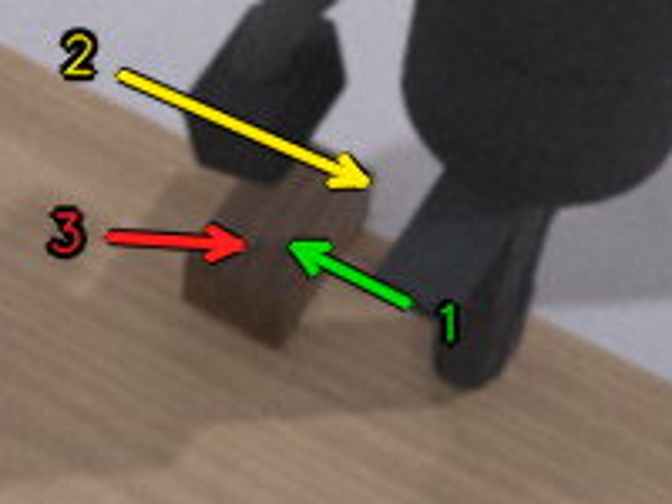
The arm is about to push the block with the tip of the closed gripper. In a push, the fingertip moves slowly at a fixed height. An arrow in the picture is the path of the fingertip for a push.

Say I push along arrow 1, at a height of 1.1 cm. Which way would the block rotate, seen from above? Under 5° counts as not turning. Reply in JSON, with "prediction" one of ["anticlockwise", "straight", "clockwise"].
{"prediction": "straight"}
